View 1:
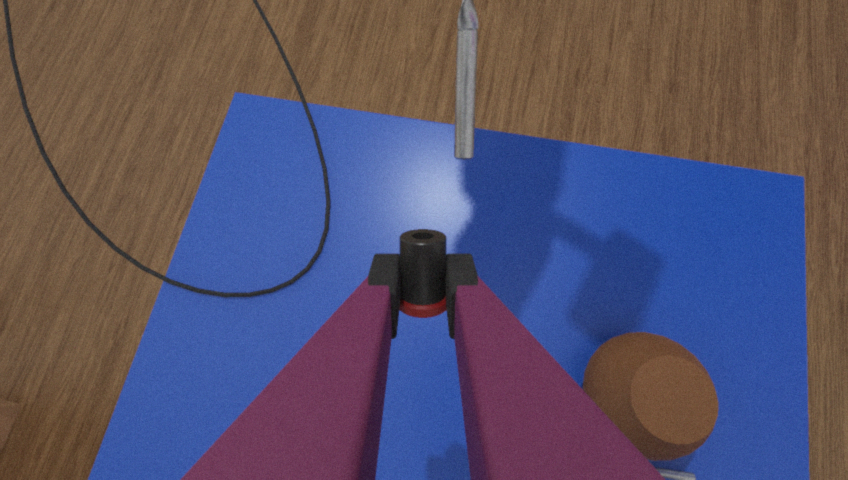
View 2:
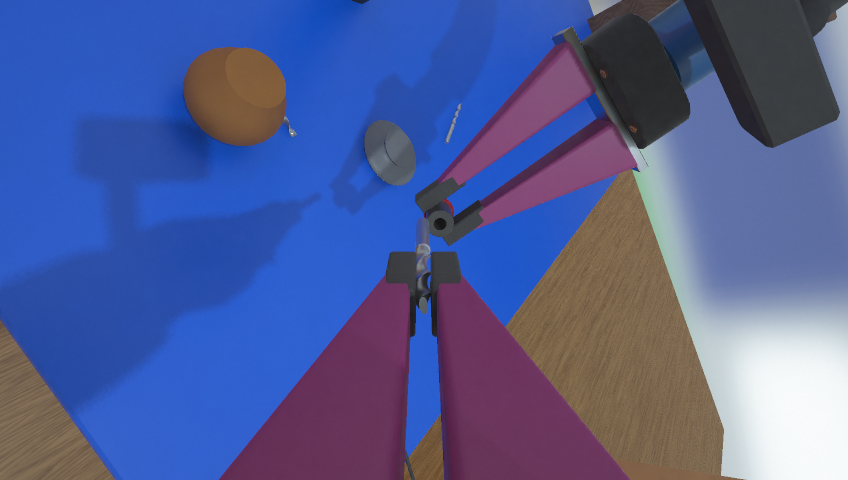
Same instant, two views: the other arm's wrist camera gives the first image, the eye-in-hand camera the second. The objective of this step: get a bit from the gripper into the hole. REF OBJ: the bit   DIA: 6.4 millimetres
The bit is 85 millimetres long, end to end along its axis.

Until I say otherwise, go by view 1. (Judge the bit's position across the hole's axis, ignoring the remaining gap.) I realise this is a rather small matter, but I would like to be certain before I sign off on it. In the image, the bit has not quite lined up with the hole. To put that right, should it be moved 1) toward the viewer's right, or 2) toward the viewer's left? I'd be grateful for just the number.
2

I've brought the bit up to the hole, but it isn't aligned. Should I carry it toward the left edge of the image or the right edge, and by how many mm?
The left edge, 13.2 mm

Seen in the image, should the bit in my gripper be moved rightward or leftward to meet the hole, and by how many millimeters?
Leftward, 13.2 mm

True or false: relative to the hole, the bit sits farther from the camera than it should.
True

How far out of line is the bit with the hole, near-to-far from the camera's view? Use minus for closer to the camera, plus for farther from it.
+3.4 mm

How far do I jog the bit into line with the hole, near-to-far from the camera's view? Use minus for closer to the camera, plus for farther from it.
-3.4 mm
